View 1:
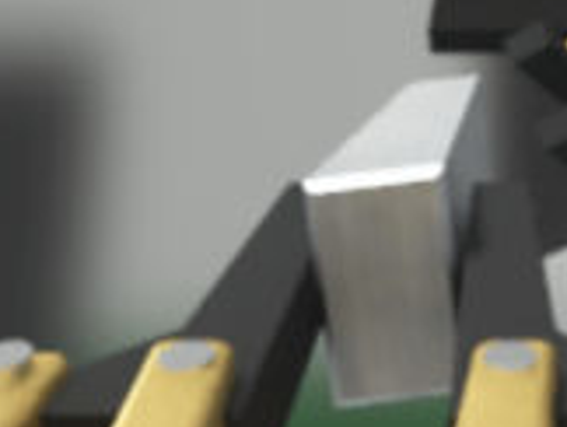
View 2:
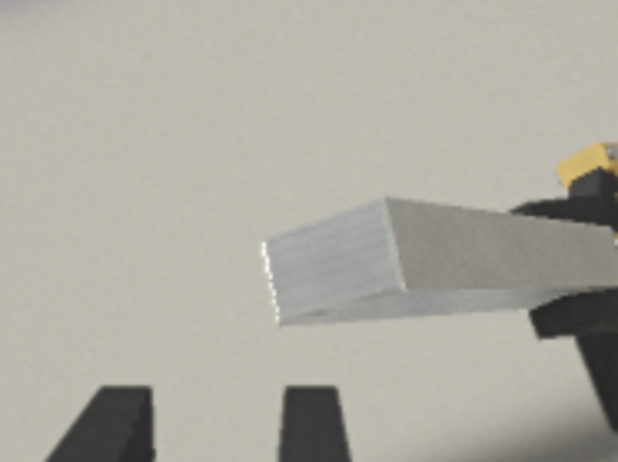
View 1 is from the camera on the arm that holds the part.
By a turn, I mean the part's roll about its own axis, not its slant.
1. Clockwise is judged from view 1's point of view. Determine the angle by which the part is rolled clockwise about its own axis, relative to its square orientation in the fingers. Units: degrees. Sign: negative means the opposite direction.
-7

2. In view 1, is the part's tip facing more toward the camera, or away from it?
Away

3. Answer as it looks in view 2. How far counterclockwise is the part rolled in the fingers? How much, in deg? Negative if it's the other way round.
-7

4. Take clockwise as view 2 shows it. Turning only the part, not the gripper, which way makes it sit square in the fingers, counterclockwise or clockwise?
Counterclockwise
